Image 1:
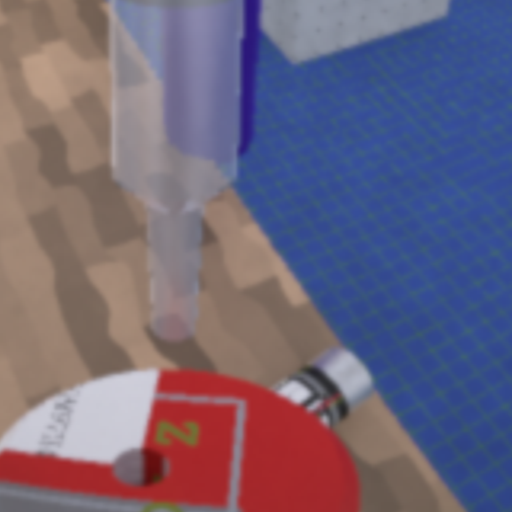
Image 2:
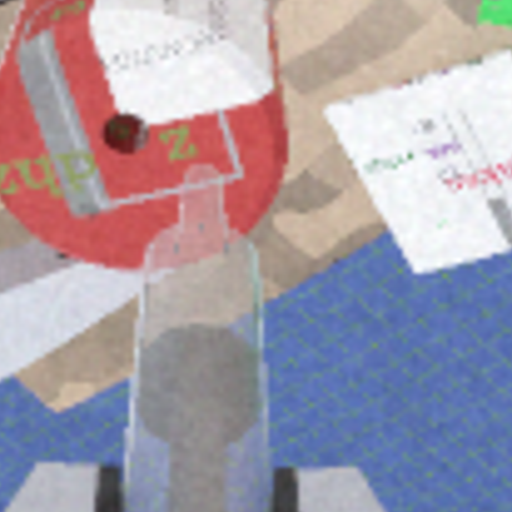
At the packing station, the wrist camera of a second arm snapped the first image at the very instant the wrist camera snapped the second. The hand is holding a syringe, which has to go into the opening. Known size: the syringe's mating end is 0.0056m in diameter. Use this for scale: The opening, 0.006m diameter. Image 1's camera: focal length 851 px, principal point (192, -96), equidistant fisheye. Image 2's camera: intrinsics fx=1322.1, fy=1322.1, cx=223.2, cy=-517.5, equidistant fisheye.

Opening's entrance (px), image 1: (140, 466)
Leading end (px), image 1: (174, 328)
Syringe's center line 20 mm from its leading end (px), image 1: (174, 161)
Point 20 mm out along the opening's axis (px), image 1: (136, 318)
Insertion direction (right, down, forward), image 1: [-0.01, 0.99, 0.13]
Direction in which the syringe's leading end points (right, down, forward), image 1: [-0.01, 0.99, 0.13]
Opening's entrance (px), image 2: (126, 133)
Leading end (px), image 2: (202, 180)
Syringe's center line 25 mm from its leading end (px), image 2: (200, 299)
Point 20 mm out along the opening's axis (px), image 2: (115, 213)
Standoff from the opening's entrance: 12.3 mm
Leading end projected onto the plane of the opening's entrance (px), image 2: (203, 132)
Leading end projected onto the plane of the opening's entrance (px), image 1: (173, 412)
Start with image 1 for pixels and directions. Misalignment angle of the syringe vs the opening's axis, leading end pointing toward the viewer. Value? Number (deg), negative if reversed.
0
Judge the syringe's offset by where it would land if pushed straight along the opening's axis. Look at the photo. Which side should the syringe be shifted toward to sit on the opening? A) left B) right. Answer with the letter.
A
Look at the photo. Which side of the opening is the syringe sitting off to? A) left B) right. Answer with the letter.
B
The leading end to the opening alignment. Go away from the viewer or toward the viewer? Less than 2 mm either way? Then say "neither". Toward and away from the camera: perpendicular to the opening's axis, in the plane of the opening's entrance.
Toward
